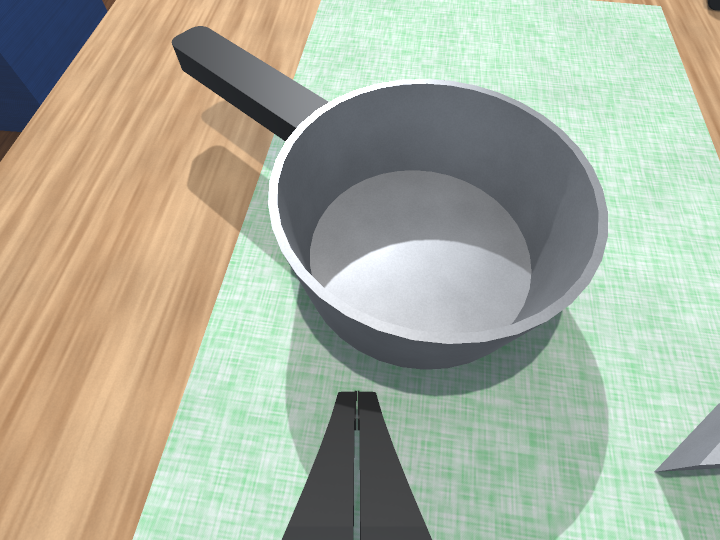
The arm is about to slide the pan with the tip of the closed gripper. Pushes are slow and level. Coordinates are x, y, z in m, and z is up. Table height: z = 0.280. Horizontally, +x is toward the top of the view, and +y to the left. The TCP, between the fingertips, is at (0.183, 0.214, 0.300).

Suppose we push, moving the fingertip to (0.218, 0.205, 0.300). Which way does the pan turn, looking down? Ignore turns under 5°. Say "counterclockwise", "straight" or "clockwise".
straight
